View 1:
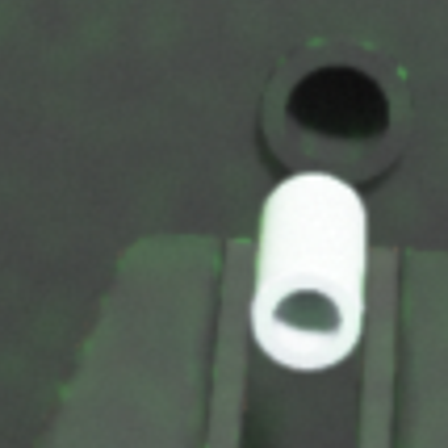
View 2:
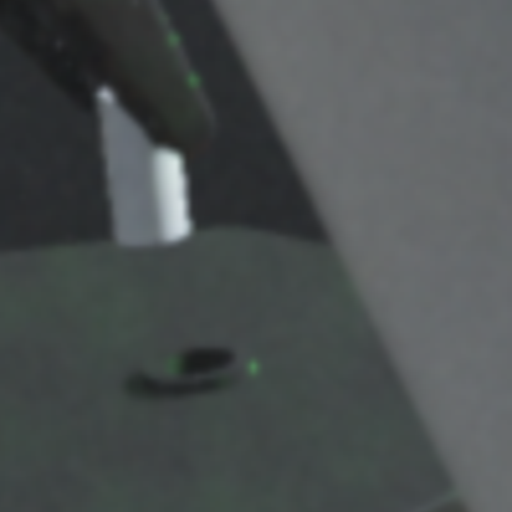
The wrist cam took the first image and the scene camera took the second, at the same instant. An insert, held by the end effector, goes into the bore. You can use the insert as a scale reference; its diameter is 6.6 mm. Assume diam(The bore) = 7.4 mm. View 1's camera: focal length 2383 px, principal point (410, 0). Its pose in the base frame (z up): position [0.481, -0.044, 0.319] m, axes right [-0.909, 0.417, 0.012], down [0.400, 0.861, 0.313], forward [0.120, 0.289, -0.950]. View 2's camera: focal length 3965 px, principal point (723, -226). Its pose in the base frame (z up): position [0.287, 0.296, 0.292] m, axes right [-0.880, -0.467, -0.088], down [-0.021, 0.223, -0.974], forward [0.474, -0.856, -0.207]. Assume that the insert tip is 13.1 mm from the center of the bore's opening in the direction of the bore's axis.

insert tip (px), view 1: (313, 223)
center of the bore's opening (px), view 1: (337, 114)
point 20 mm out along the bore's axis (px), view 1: (332, 230)
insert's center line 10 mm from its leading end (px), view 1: (309, 289)
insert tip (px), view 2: (151, 233)
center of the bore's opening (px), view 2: (197, 361)
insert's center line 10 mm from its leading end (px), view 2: (139, 132)
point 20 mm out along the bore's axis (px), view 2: (173, 160)
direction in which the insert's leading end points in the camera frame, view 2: [0.09, 0.97, 0.21]
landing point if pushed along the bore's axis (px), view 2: (167, 365)
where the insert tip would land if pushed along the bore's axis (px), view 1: (318, 147)

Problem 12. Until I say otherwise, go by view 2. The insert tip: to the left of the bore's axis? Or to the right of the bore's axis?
left

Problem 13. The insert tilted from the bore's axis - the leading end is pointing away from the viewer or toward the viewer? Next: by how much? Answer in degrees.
0°

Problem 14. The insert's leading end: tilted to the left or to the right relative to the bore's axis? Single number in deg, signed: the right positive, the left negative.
0

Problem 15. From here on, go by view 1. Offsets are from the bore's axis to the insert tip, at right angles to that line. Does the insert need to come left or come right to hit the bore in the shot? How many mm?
Right, 1.2 mm

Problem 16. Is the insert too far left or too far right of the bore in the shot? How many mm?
Left, 1.2 mm
